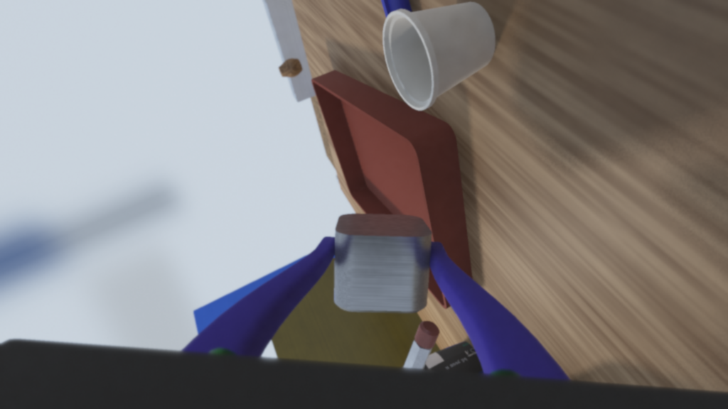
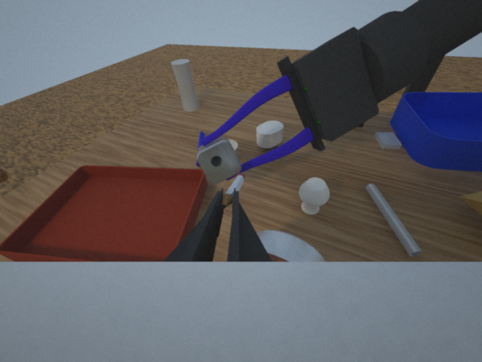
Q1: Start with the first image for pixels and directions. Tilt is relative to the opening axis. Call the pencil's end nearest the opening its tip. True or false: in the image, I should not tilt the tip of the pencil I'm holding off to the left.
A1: False

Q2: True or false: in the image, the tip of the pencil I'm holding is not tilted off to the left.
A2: True

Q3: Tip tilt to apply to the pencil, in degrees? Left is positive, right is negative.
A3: +13.9°

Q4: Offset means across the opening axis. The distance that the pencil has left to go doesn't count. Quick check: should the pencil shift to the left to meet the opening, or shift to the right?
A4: It should shift to the left.

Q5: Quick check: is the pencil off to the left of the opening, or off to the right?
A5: It's off to the right.

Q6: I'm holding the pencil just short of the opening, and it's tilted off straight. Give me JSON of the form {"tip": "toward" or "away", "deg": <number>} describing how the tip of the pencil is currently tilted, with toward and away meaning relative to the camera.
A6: {"tip": "toward", "deg": 9.4}

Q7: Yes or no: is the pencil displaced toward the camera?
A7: Yes
